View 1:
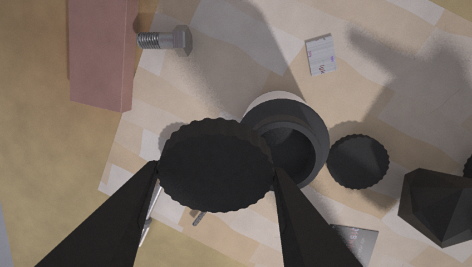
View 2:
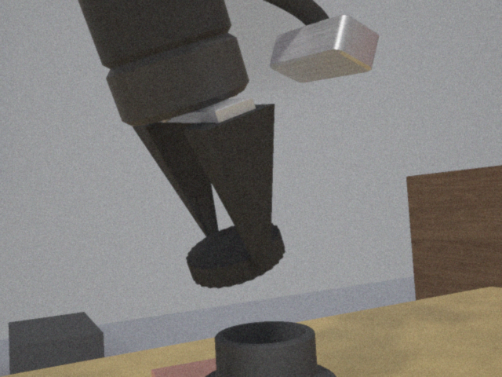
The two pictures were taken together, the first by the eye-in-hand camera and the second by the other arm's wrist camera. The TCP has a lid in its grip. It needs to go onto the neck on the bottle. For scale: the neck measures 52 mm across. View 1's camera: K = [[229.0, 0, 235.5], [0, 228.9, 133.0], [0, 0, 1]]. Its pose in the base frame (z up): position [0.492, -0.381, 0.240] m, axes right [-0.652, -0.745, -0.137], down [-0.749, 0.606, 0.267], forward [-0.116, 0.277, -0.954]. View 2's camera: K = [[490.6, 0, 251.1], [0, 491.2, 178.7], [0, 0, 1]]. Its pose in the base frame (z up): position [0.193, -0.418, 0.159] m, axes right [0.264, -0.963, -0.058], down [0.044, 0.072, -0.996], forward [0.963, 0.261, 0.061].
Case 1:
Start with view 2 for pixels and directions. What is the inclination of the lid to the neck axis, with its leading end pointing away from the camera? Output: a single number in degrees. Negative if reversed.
20

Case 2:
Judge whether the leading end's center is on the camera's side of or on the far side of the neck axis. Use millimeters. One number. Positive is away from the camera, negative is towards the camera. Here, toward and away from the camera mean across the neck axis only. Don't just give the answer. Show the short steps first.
View 2: leading end at [238, 261], neck at [264, 332]
View 1: leading end at [217, 162], neck at [282, 158]
Let g be the gap along the axis, d the offset away from view 2's camera, and s the offset to the right in view 2
s ≈ -12.0 mm
In view 2 it looks 40.9 mm out along the axis: 0.97 g + 0.24 d + 0.01 s = 40.9
In view 1 it looks -2.5 mm out along the axis: 0.37 g - 0.64 d - 0.67 s = -2.5
Solving: g = 33.4 mm, d = 35.8 mm
So: 35.8

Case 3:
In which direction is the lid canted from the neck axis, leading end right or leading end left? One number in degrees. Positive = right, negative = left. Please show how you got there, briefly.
Leading end at [238, 261]
10 mm back along its center line: [233, 246]
If it were straight, that would be at [237, 244]
The difference has a component of 4.0 px left
At about 1.69 px/mm, that's 4.0 / 1.69 = 2.4 mm
Its rear end leans asin(2.4 / 10) = 14° that way, so its leading end points right
So: 14

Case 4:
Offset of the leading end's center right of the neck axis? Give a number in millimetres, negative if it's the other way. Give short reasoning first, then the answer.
Leading end at [238, 261], neck at [264, 332]
Gap along the axis ≈ 33.4 mm
Pushed straight on, it lands at [241, 318]
Its miss has a component of 21.8 px left
Scale that way ≈ 1.81 px/mm
Offset = 21.8 / 1.81 = 12.0 mm
So: -12.0

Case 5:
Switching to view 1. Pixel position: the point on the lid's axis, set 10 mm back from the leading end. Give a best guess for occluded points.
[216, 176]

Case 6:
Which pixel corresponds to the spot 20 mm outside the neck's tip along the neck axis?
[284, 171]

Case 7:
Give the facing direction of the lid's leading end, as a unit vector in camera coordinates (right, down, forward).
[-0.02, -0.61, 0.79]

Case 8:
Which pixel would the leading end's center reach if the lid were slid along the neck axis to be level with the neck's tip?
[228, 142]

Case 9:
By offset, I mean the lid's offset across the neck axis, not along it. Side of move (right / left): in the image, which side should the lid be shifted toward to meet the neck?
Right

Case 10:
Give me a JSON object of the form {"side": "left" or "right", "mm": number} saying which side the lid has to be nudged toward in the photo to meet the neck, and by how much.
{"side": "right", "mm": 37.4}

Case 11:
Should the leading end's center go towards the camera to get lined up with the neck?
no

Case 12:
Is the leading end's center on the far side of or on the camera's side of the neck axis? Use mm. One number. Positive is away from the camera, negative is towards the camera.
-4.2
